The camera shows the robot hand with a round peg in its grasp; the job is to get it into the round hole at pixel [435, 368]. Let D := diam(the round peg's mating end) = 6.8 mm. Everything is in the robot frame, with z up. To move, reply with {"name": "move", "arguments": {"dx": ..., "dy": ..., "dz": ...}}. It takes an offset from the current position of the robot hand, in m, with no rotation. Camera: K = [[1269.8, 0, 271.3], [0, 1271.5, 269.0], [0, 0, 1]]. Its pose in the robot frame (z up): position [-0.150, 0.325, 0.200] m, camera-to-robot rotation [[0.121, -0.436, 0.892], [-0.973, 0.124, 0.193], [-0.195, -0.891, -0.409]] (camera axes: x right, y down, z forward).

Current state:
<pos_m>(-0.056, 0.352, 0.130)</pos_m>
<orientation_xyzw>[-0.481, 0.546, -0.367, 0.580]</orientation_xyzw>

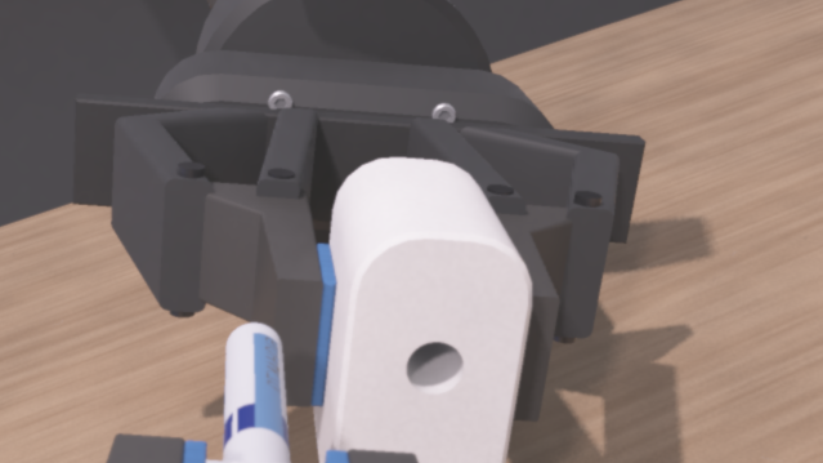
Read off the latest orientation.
[-0.481, 0.546, -0.367, 0.580]
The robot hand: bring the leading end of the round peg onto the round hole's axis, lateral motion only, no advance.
{"name": "move", "arguments": {"dx": 0.003, "dy": -0.022, "dz": -0.010}}
